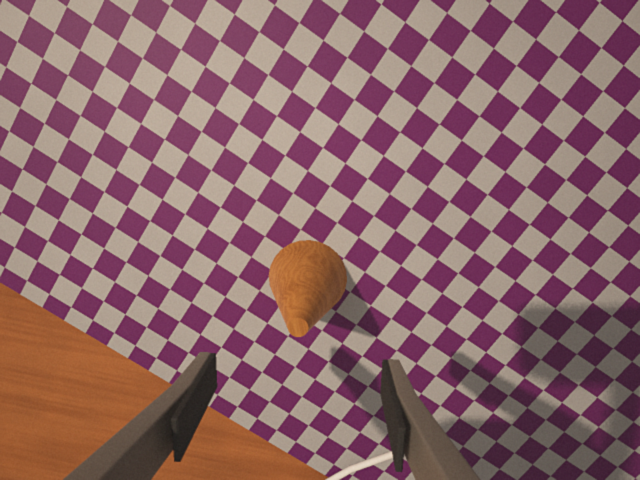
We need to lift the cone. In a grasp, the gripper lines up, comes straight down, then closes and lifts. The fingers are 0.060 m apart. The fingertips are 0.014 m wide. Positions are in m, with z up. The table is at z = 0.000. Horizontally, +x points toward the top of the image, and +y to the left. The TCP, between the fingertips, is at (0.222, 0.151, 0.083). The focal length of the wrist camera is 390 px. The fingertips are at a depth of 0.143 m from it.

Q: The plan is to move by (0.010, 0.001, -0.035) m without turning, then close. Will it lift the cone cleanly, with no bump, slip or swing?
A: Yes

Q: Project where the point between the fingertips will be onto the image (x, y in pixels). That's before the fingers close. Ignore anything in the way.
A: (302, 309)

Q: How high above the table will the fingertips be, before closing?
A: 0.048 m
